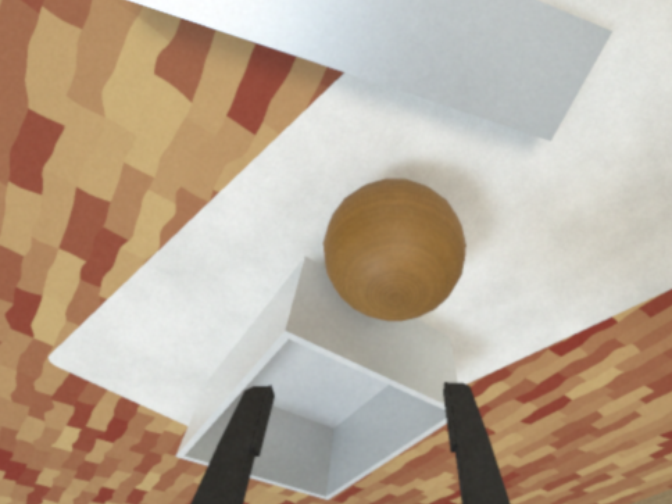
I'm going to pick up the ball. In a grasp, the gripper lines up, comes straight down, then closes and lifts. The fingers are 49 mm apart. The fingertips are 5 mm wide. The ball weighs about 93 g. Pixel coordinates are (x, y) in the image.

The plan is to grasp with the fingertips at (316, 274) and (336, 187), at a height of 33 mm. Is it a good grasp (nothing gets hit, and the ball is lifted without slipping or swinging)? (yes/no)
no
